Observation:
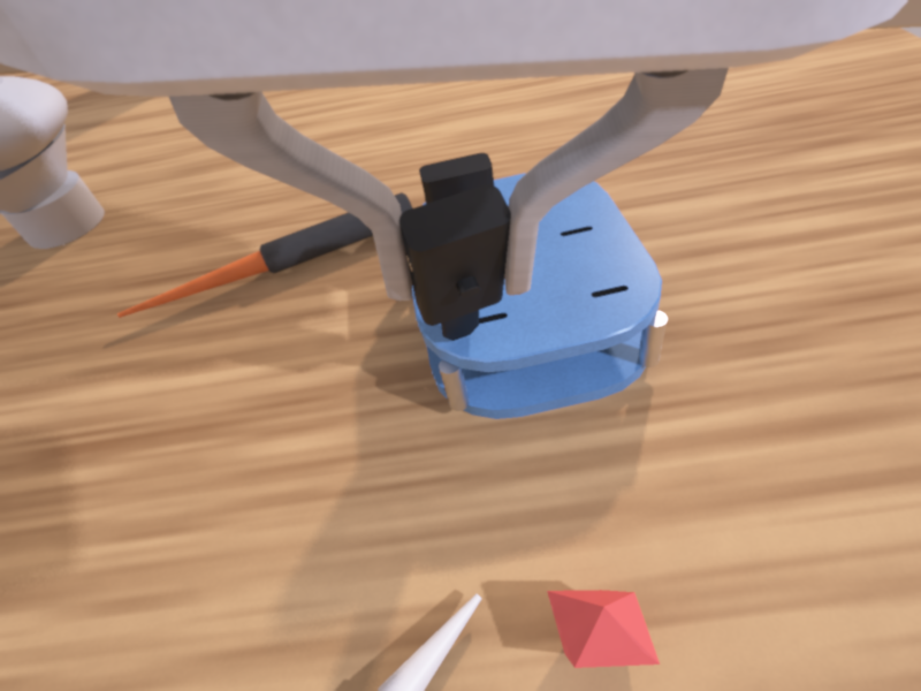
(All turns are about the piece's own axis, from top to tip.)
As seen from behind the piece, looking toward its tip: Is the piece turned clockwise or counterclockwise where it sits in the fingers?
Counterclockwise

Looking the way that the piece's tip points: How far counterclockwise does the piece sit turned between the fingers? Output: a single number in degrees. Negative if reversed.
18.3

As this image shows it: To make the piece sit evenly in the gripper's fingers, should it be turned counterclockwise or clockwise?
Clockwise
